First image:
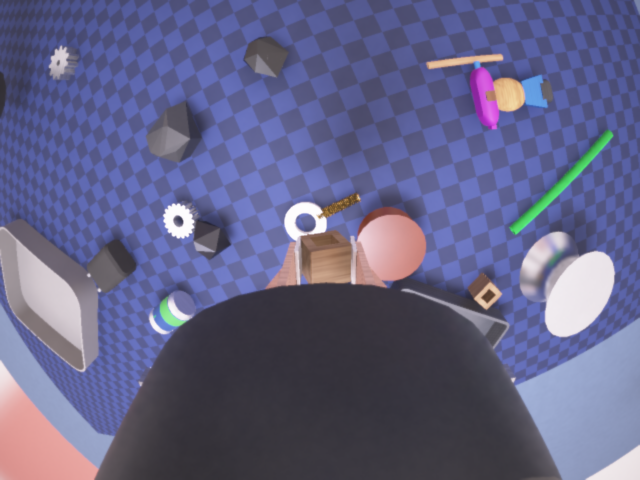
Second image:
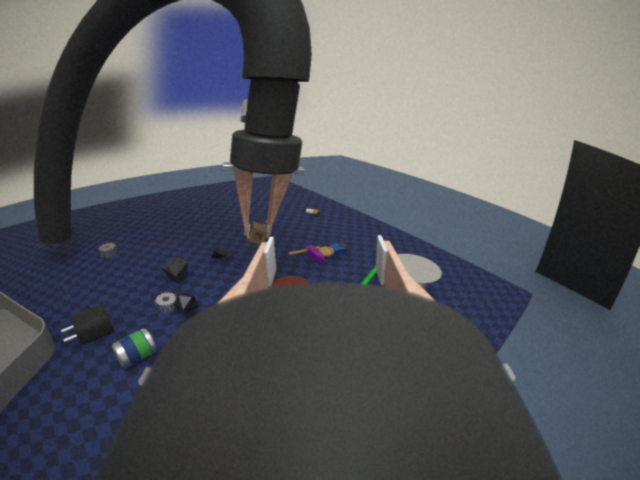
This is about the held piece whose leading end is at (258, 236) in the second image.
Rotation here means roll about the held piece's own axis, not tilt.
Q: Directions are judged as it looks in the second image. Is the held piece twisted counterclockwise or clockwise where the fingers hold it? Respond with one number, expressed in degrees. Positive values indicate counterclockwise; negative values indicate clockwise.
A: -19.8
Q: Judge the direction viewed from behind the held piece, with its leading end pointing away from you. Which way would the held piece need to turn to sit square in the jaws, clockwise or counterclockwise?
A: clockwise
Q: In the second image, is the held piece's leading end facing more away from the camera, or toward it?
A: toward
